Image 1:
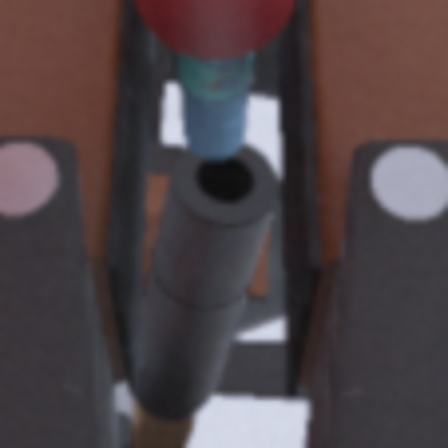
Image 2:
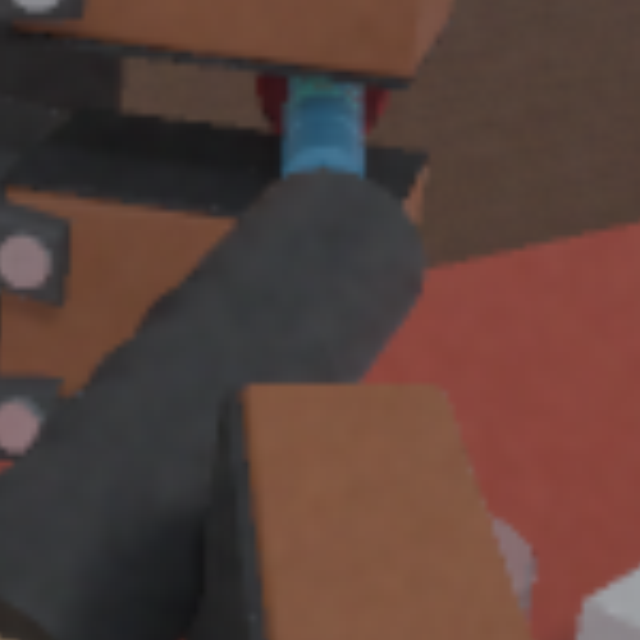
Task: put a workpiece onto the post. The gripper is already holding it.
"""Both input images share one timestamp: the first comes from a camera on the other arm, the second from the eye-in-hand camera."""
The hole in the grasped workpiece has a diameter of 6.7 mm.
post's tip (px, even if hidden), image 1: x=214, y=130
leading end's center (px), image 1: x=225, y=178
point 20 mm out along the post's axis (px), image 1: x=213, y=191
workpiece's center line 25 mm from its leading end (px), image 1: x=193, y=297
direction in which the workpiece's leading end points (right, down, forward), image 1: [0.14, -0.68, -0.72]
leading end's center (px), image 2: x=333, y=255
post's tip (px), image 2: x=322, y=191
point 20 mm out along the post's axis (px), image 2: x=320, y=287
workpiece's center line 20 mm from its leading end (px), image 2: x=212, y=405
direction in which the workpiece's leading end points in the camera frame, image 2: [0.47, -0.56, 0.68]
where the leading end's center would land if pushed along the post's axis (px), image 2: x=333, y=175
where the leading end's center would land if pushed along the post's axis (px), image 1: x=227, y=124

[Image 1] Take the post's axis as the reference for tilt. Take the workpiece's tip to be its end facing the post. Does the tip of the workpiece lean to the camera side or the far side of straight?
It leans to the far side, by 19°.

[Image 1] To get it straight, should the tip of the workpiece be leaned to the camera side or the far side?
Lean it 19° to the camera side.

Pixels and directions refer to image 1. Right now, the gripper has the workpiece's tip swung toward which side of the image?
Right

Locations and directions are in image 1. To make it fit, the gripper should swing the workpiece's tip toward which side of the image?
Left

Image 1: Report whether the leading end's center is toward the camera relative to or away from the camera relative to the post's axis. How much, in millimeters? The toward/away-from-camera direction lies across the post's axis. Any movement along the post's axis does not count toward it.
0.7 mm away

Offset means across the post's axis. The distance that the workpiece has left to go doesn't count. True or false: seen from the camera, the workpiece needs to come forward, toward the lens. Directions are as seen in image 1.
True

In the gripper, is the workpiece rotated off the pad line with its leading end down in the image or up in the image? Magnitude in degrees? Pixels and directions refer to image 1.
28° up

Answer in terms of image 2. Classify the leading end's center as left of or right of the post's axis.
right

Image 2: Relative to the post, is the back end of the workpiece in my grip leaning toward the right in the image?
No

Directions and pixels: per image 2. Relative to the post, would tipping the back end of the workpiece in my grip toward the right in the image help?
Yes
